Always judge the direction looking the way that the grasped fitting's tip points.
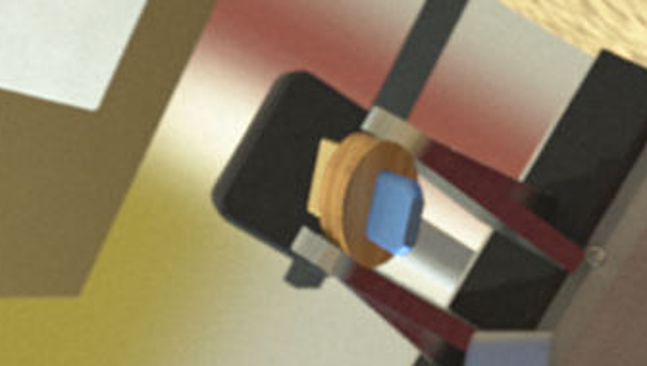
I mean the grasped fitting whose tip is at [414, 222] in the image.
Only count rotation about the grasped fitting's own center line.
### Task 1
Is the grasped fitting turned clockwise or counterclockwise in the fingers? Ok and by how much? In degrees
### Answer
19° clockwise
